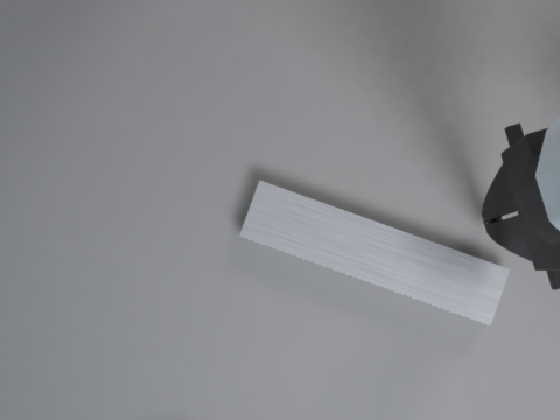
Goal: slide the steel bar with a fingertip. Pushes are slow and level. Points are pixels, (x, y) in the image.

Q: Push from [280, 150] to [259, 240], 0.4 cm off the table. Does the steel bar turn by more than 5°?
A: Yes.
